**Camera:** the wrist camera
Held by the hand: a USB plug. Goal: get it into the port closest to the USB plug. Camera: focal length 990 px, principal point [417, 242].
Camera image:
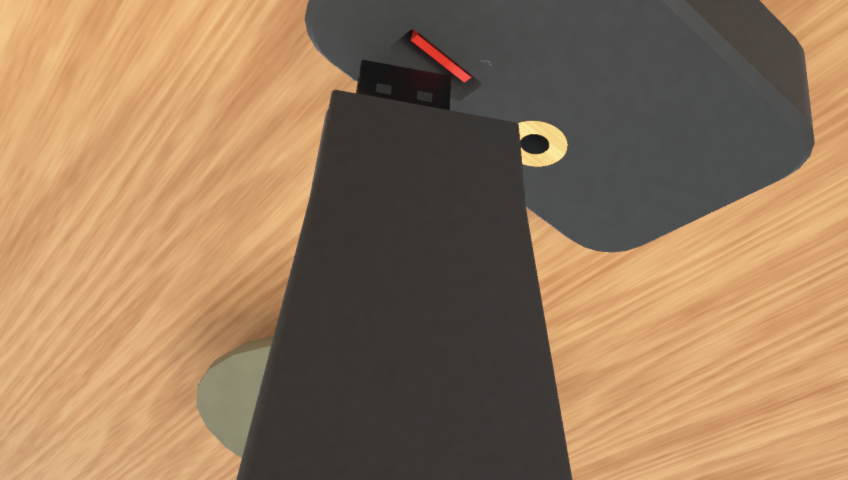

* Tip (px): [403, 80]
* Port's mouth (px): [435, 66]
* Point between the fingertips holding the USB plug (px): [411, 169]
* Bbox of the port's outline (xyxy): [387, 27, 483, 102]
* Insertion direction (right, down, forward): [0.16, -0.78, 0.61]
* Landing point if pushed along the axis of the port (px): [406, 71]
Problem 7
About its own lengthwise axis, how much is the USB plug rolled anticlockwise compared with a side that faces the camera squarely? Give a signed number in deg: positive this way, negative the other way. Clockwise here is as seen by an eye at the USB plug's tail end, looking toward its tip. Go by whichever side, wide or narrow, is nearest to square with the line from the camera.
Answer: -5
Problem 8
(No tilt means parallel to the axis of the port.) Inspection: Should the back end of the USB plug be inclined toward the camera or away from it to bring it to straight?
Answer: The back end should be inclined 8° away from the camera.
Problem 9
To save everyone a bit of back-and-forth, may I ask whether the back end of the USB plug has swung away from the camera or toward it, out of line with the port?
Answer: Toward
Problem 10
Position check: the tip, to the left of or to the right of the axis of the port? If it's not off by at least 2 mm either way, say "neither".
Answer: Left
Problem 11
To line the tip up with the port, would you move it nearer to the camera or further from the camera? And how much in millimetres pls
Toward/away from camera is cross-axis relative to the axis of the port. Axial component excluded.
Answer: Nearer, 2.0 mm
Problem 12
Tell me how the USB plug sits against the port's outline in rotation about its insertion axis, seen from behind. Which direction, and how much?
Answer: Counterclockwise, 31 degrees
